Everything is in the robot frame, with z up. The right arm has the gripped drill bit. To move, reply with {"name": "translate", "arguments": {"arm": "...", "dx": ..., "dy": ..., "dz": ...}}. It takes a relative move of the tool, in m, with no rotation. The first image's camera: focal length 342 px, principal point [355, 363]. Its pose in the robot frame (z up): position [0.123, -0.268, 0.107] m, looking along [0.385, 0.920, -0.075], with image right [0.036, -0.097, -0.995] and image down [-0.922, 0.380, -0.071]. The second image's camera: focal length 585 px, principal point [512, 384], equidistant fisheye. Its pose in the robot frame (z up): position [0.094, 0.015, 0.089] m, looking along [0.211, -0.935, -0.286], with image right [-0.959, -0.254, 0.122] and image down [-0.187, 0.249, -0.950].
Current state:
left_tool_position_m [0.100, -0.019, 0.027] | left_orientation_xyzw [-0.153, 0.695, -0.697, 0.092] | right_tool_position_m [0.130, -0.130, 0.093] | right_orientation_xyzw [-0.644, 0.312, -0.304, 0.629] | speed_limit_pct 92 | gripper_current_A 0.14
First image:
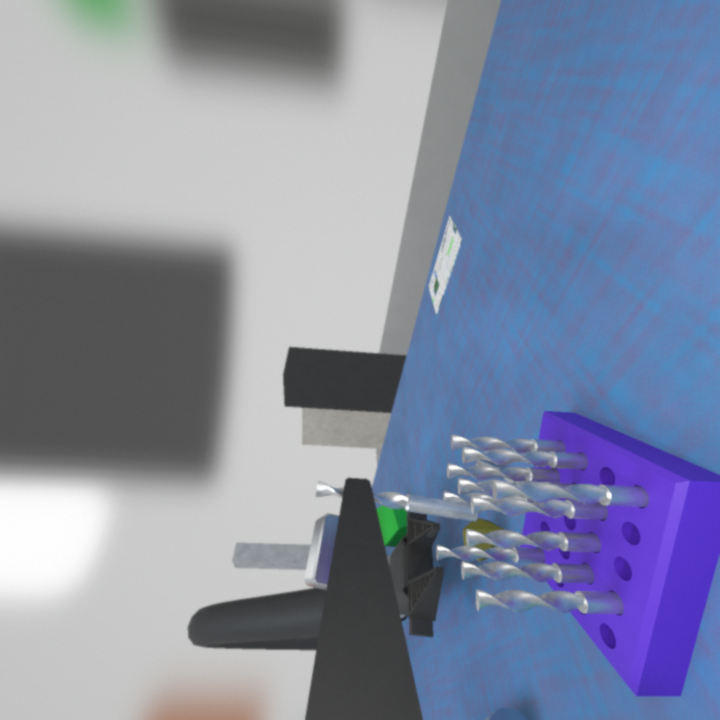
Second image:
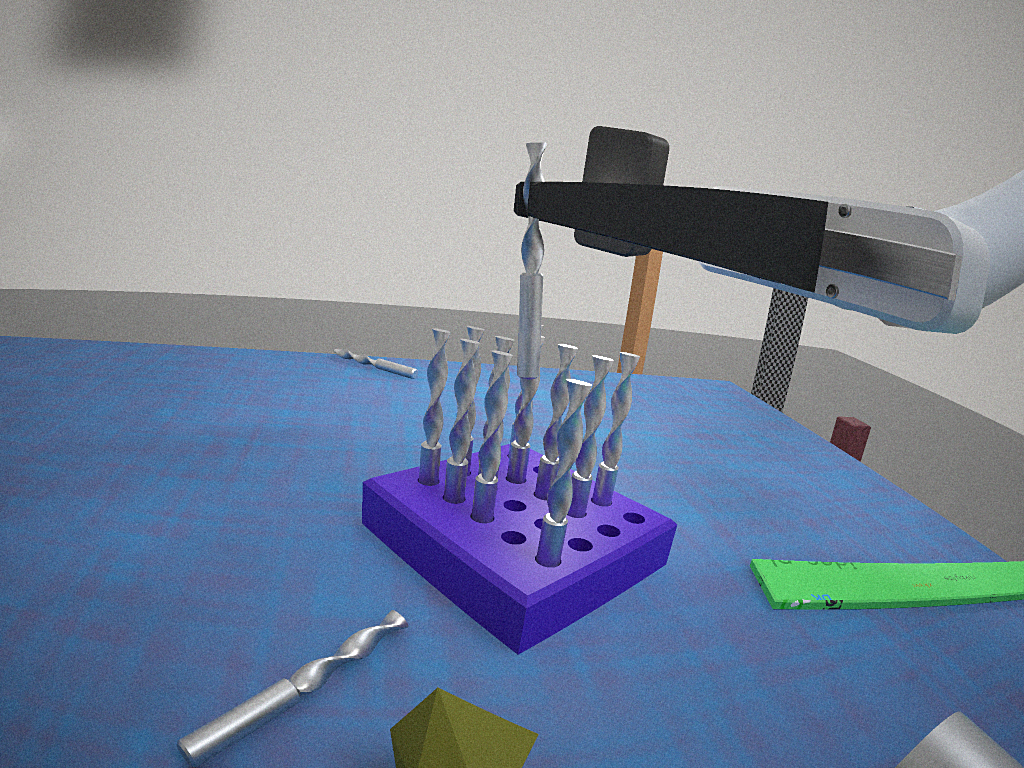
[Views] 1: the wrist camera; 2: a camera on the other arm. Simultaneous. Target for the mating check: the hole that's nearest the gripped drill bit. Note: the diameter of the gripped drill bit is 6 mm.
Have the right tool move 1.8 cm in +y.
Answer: {"name": "translate", "arguments": {"arm": "right", "dx": 0.000, "dy": 0.018, "dz": 0.000}}

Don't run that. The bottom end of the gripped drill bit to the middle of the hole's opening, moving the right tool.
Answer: {"name": "translate", "arguments": {"arm": "right", "dx": -0.002, "dy": 0.001, "dz": -0.038}}
